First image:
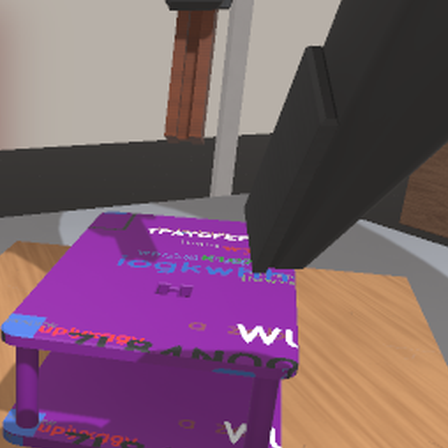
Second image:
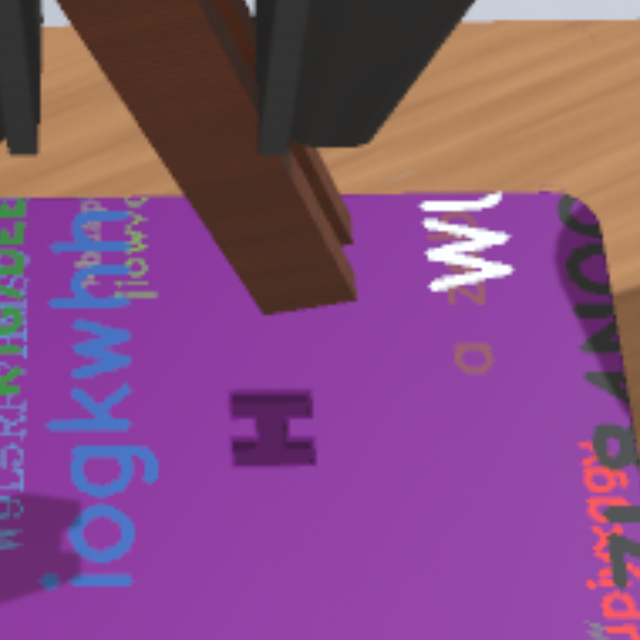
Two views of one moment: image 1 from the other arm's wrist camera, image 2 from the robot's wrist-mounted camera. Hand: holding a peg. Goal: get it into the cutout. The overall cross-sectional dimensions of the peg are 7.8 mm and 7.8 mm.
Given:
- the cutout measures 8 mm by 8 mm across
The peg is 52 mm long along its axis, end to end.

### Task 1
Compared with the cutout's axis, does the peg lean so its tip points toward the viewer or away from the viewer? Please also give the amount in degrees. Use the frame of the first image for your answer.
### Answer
toward, 20°

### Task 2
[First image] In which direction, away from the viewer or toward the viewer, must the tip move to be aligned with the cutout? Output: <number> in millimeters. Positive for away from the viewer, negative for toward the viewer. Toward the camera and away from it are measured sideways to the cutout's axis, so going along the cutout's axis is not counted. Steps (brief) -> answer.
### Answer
The first image: tip at [184, 140], cutout at [174, 289]
The second image: tip at [307, 266], cutout at [271, 427]
Let g be the gap along the axis, d the offset away from the first image's camera, and s the offset to the right in the first image
s ≈ -0.8 mm
In the first image it looks 32.4 mm out along the axis: 0.94 g + 0.33 d = 32.4
In the second image it looks 0.7 mm across the axis (right is positive): -0.96 d - 0.29 s = 0.7
Solving: g = 34.6 mm, d = -0.5 mm
Answer: 0.5

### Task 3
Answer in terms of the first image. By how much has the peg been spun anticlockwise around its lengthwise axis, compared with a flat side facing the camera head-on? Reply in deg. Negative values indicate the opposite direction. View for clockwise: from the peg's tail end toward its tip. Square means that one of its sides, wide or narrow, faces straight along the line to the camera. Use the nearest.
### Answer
-7

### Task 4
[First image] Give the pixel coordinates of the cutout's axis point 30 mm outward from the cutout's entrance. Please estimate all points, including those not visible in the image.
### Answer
[185, 161]

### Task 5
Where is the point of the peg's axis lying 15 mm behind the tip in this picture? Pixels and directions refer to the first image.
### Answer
[191, 69]

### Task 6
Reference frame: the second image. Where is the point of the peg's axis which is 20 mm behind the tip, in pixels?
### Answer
[236, 141]

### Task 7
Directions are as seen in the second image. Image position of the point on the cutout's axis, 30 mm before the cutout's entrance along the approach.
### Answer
[295, 286]

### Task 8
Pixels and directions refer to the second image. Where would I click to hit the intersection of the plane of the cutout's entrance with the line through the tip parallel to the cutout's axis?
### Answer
[277, 433]

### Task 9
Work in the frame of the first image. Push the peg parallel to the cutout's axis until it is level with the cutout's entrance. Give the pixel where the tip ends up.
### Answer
[170, 290]
